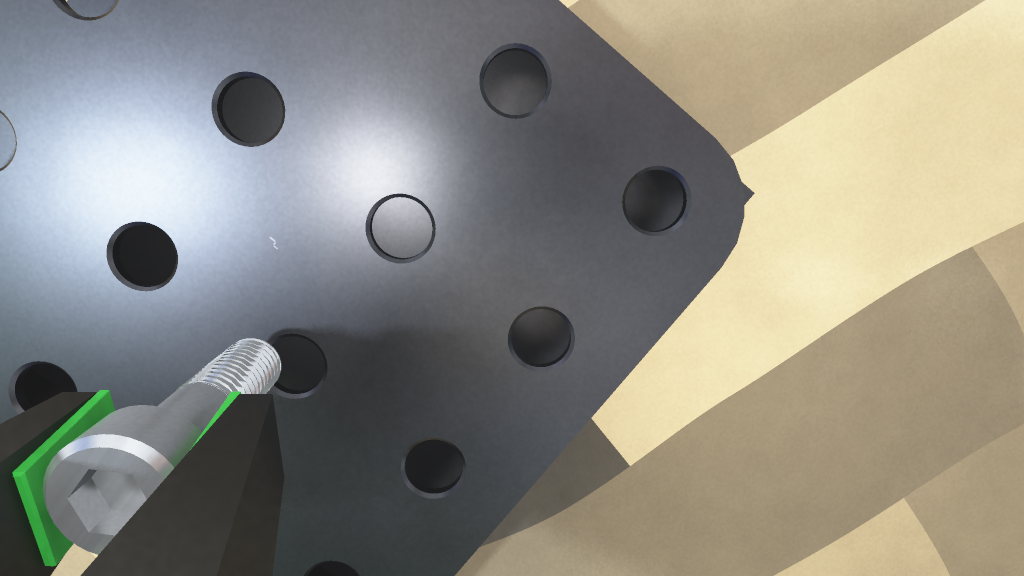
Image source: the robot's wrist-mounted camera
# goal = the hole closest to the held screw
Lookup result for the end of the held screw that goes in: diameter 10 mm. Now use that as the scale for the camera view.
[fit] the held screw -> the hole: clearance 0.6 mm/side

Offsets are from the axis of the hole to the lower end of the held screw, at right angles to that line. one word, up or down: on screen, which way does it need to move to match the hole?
down
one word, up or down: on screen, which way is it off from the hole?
up
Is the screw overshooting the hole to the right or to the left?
left
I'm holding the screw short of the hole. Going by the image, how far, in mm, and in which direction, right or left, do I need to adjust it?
4.5 mm, right
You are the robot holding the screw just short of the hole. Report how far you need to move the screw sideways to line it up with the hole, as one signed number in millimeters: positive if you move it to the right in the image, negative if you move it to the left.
+4.5 mm
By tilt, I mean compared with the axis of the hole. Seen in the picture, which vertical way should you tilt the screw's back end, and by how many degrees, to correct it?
Up, 3.7°
